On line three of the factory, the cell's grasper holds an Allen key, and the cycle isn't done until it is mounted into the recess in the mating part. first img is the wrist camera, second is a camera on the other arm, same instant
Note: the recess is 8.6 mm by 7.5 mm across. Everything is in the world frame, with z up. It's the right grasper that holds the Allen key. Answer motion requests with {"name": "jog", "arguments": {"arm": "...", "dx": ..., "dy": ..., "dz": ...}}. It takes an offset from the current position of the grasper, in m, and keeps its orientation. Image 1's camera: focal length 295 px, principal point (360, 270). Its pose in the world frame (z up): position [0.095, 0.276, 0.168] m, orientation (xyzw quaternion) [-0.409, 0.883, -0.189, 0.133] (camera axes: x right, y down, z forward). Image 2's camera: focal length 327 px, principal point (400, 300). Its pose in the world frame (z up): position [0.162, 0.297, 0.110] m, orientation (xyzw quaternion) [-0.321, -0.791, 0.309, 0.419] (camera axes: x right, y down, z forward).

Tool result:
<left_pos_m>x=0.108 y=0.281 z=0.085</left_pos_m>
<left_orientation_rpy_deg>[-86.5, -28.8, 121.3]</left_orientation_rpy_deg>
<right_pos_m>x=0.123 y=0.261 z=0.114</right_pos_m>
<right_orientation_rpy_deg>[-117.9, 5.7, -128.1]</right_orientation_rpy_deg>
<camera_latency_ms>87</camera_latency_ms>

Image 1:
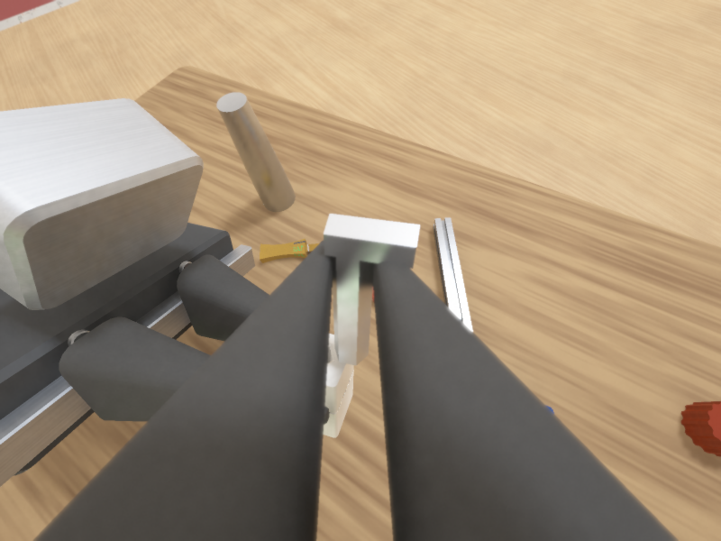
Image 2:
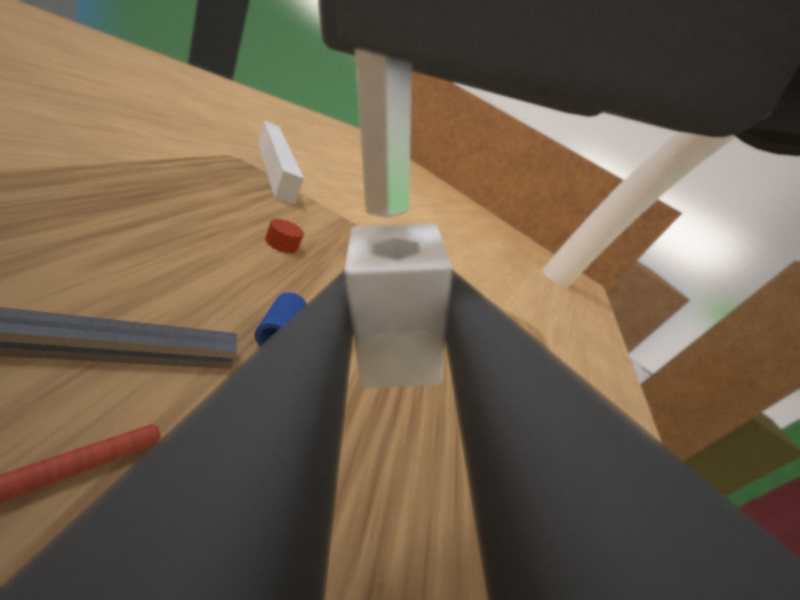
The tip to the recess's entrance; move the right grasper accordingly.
{"name": "jog", "arguments": {"arm": "right", "dx": 0.006, "dy": 0.007, "dz": -0.002}}
